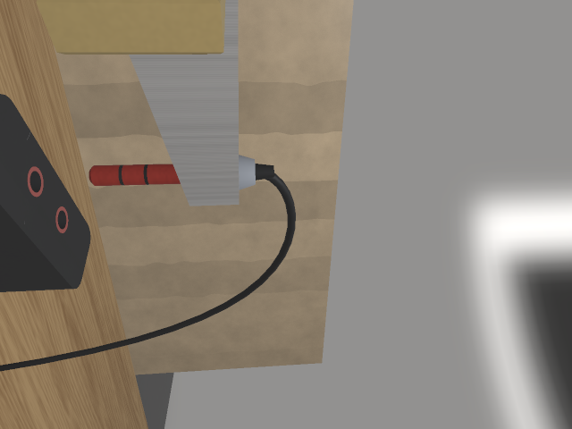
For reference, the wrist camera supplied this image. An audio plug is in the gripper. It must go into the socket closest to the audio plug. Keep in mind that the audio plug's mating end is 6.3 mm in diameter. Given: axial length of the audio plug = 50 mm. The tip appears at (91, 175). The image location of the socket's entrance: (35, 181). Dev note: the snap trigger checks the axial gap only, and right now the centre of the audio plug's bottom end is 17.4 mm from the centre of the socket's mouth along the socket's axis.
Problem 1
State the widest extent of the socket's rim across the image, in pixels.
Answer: 22 px

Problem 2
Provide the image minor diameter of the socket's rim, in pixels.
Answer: 11 px

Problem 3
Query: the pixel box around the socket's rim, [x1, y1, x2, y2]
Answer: [29, 170, 41, 192]

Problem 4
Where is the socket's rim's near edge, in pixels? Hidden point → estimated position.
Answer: (29, 181)

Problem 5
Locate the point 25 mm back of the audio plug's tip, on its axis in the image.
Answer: (173, 173)

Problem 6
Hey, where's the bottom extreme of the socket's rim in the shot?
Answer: (36, 192)

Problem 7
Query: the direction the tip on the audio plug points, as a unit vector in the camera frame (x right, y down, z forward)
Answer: [-1.00, 0.03, -0.08]

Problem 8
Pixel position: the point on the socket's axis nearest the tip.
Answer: (93, 180)

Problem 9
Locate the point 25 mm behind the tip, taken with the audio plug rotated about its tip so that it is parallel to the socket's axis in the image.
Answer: (173, 173)

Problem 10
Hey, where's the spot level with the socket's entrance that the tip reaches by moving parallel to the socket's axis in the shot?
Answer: (32, 177)

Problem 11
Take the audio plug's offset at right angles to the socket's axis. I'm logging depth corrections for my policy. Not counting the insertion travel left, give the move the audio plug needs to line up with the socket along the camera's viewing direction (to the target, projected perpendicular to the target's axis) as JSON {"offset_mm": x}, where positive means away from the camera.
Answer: {"offset_mm": 1.5}

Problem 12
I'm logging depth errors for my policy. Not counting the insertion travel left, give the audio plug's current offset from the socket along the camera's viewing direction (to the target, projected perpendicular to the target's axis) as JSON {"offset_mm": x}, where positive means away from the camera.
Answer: {"offset_mm": -1.5}

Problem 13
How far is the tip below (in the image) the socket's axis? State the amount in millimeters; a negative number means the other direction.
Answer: -1.4

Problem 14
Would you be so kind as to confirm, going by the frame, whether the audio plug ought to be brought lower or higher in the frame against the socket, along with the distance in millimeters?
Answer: Lower, 1.4 mm
